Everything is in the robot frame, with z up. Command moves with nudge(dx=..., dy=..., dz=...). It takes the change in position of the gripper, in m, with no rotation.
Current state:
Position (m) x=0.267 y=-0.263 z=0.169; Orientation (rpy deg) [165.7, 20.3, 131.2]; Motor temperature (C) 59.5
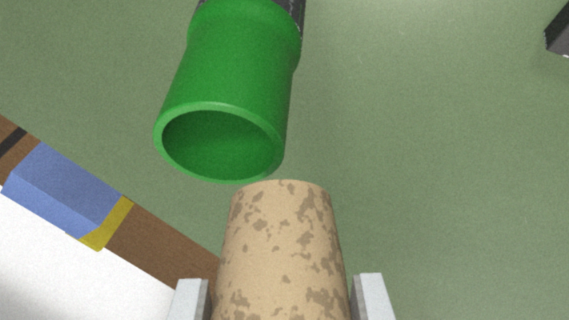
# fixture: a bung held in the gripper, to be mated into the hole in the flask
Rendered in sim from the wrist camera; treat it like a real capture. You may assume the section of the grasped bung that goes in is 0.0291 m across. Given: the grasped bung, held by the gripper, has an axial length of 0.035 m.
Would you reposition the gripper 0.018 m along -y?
nudge(dx=0.000, dy=-0.018, dz=0.000)
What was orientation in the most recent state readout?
[165.7, 20.3, 131.2]
